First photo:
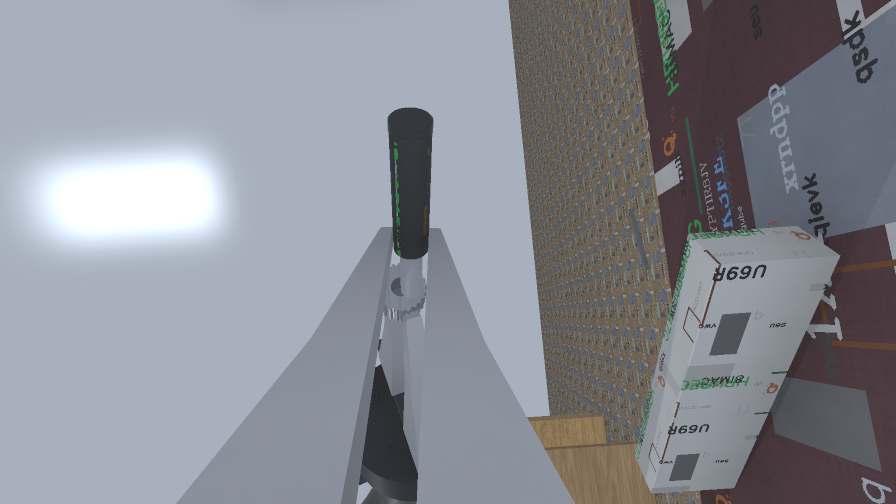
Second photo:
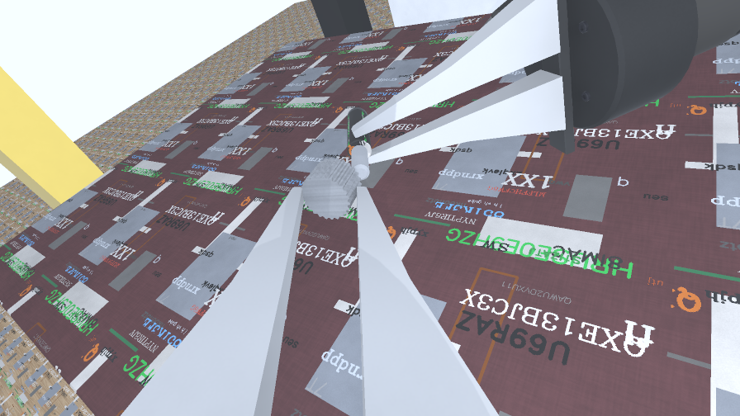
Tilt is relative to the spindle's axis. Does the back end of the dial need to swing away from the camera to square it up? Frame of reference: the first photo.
No

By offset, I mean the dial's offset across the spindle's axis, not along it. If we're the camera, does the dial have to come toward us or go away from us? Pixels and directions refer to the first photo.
toward us

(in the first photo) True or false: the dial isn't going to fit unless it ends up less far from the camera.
True

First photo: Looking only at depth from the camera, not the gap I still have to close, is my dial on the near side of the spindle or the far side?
It's on the far side.

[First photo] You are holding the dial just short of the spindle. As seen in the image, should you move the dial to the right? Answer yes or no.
Yes
